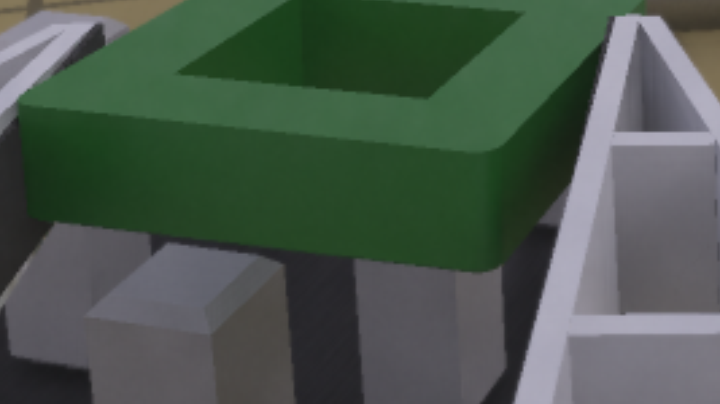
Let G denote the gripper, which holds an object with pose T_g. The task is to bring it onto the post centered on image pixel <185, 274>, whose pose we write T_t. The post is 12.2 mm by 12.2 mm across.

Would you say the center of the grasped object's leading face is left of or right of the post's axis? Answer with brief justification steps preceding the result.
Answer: Leading end at (362, 148), post at (185, 274)
Gap along the axis ≈ 14.1 mm
Pushed straight on, it lands at (372, 300)
Its miss has a component of 184.8 px right
Scale that way ≈ 12.11 px/mm
Offset = 184.8 / 12.11 = 15.3 mm
Answer: Right

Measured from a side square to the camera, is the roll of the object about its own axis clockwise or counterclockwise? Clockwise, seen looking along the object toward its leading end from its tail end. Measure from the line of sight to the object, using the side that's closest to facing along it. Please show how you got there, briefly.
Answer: Across its leading end, its midline runs from (152, 125) to (582, 171)
Square to the camera, that would run from (118, 166) to (592, 130)
So it's rolled about 26° clockwise
Answer: Clockwise

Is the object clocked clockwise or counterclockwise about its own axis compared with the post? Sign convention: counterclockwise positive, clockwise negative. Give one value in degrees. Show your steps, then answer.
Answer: Across its leading end, its midline runs from (152, 125) to (582, 171)
Matched to the post, that would run from (157, 122) to (580, 174)
So it's rolled about 2° counterclockwise
Answer: 2

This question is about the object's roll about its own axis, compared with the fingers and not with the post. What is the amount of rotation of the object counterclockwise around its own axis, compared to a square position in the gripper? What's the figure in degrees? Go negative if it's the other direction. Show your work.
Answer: Across its leading end, its midline runs from (152, 125) to (582, 171)
Square in the fingers, that would run from (130, 144) to (593, 151)
So it's rolled about 12° clockwise
Answer: -12

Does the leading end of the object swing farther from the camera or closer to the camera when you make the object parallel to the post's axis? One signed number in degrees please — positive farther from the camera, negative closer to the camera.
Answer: 3

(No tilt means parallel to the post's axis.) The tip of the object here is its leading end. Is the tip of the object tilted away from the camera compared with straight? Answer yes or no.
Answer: no

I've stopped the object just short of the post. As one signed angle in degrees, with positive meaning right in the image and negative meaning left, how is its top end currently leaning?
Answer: 2°

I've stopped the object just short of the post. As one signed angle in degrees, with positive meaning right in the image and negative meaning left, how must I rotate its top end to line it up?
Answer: -2°

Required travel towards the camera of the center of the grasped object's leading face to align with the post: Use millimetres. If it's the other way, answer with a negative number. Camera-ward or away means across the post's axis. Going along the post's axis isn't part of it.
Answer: -9.2

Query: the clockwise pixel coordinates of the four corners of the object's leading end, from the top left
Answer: (14, 219), (262, 51), (651, 88), (495, 277)

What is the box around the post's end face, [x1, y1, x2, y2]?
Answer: [107, 242, 259, 308]

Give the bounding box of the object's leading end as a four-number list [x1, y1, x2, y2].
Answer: [14, 51, 651, 277]

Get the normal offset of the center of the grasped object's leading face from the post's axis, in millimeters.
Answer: 17.8 mm
